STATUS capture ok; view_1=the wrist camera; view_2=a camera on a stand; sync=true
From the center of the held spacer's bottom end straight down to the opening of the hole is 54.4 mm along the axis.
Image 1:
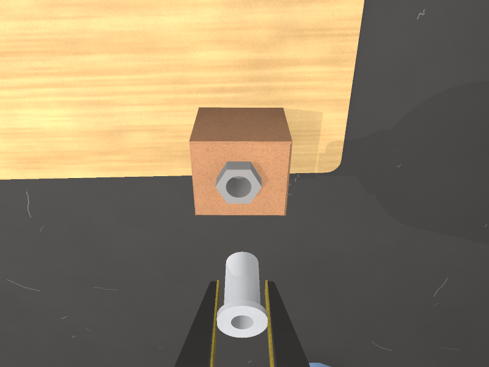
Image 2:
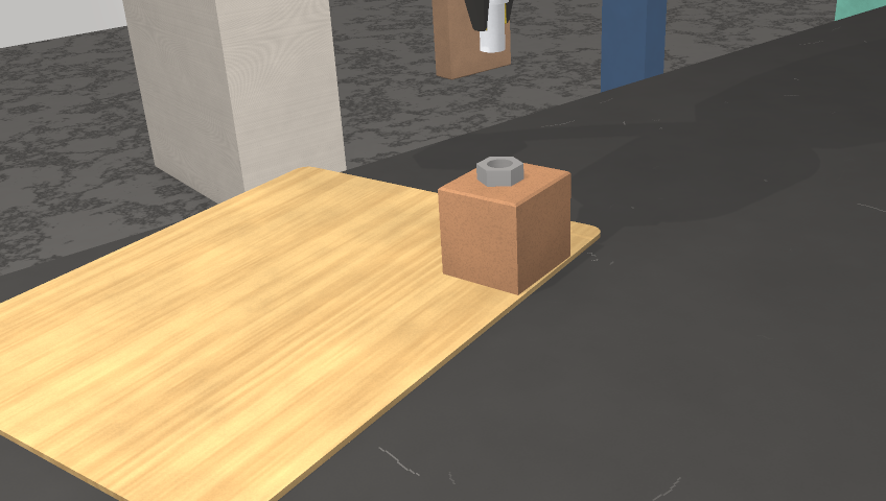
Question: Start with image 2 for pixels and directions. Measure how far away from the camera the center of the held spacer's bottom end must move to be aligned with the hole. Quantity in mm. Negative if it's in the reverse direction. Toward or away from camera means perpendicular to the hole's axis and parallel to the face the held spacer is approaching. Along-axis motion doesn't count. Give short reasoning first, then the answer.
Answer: Image 2: leading end at (492, 49), hole at (499, 163)
Image 1: leading end at (242, 263), hole at (238, 187)
Let g be the gap along the axis, d the offset away from image 2's camera, and s the offset to the right in image 2
s ≈ -1.8 mm
In image 2 it looks 52.2 mm out along the axis: 0.94 g + 0.34 d = 52.2
In image 1 it looks 1.7 mm across the axis (right is positive): 0.82 d + 0.57 s = 1.7
Solving: g = 54.3 mm, d = 3.3 mm
=> -3.3
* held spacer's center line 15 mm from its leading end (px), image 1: (242, 298)
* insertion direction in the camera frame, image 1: [0.00, -0.54, 0.84]
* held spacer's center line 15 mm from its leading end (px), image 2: (492, 16)
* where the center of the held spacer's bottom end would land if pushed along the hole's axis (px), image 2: (496, 161)
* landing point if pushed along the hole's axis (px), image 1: (242, 181)
